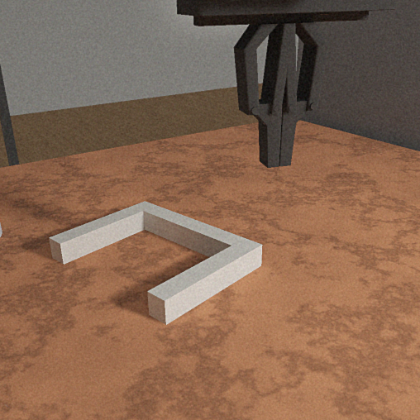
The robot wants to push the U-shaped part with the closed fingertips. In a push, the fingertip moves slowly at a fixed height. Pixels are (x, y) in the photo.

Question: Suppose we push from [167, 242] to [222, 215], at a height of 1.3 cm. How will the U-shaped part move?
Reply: It slides along with almost no turn.
